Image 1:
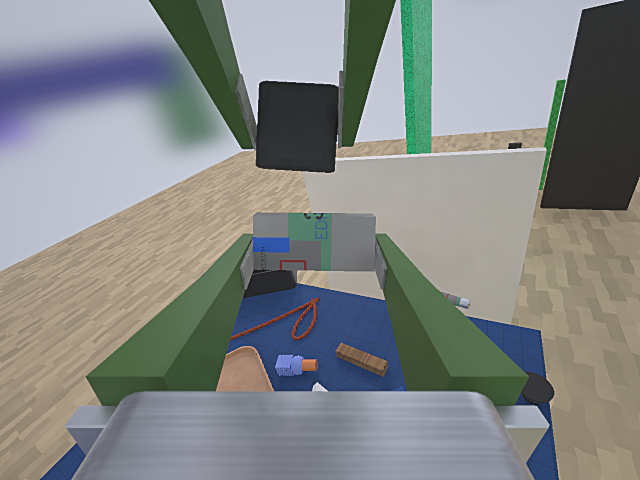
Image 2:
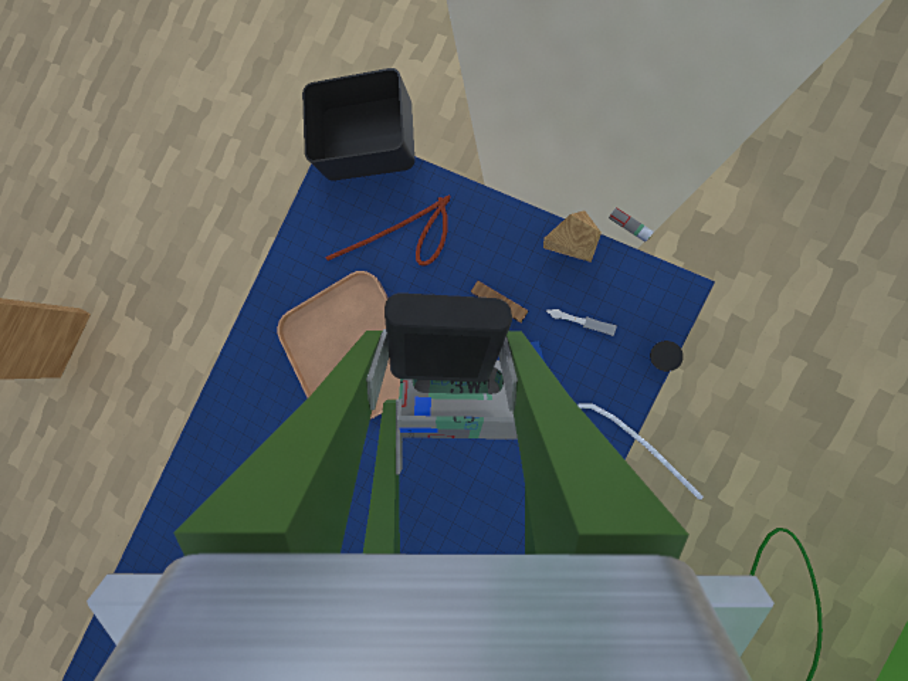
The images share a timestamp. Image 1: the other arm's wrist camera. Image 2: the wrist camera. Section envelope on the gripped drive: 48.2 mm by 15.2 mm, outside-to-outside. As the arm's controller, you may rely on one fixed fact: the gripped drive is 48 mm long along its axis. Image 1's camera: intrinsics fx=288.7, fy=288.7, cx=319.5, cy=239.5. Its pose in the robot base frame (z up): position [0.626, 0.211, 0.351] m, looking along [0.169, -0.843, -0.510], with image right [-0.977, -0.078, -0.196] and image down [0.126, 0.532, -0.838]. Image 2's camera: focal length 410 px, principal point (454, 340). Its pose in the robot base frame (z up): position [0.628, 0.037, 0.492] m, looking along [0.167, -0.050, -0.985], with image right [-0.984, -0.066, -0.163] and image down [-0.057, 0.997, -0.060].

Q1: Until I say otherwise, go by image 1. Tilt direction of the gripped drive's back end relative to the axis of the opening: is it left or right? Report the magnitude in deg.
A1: Right, 3°
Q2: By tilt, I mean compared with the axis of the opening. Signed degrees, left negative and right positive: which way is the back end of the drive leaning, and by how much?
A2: +3°
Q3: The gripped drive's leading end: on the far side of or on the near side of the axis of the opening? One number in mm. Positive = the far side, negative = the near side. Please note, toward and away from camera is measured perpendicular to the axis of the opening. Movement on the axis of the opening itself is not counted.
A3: -4.5
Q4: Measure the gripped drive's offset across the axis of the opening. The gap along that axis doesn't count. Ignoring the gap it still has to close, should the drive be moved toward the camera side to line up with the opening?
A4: No
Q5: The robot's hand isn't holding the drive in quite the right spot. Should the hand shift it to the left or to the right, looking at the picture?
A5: It should shift it to the right.
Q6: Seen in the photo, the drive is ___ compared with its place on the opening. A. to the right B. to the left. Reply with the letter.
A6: B
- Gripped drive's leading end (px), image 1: (295, 169)
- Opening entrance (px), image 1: (310, 212)
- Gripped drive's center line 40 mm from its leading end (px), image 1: (299, 101)
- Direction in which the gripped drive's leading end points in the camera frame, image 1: [-0.06, 0.99, 0.09]
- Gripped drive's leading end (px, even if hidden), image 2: (441, 366)
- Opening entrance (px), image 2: (458, 379)
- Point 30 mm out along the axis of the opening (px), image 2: (460, 353)
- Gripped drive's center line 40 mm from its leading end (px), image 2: (447, 322)
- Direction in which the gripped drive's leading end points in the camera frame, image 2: [-0.09, 0.49, 0.87]
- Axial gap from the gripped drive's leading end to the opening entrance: 26.4 mm
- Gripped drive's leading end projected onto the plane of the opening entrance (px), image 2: (440, 388)
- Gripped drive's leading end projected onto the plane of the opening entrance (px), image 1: (295, 212)
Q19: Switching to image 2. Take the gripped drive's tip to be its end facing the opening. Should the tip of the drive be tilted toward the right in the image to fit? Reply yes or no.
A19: yes
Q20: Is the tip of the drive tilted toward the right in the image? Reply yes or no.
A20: no
